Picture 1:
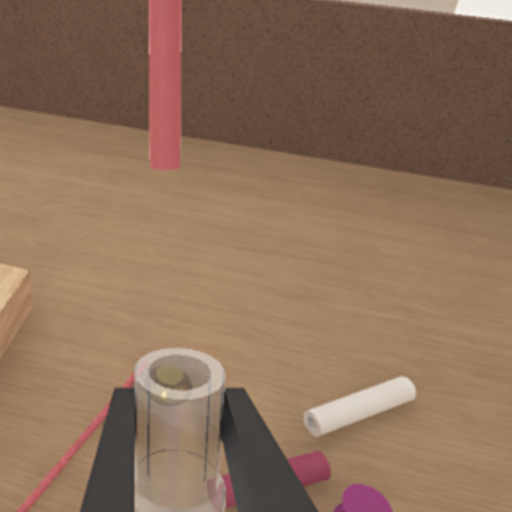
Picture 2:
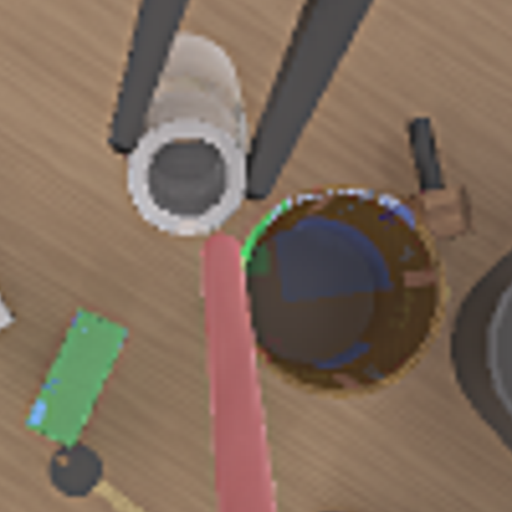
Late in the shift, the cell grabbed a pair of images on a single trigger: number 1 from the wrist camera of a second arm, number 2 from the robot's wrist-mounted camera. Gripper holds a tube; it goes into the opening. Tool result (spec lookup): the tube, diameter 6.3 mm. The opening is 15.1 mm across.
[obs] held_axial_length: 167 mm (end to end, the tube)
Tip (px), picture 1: (165, 167)
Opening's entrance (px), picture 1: (179, 371)
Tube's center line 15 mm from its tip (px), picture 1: (165, 93)
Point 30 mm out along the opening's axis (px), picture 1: (183, 255)
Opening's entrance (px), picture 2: (187, 177)
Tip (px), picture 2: (221, 252)
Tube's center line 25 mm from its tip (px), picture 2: (226, 307)
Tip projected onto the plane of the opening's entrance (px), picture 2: (212, 179)
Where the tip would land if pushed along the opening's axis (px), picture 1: (161, 374)
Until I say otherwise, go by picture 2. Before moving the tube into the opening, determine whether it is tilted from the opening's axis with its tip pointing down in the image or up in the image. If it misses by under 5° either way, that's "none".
none
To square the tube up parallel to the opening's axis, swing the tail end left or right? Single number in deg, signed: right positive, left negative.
0
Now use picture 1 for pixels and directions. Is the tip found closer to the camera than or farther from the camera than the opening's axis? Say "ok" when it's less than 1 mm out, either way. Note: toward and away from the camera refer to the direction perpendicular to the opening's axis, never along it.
Closer
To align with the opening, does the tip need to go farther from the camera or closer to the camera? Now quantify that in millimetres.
1.6 mm farther
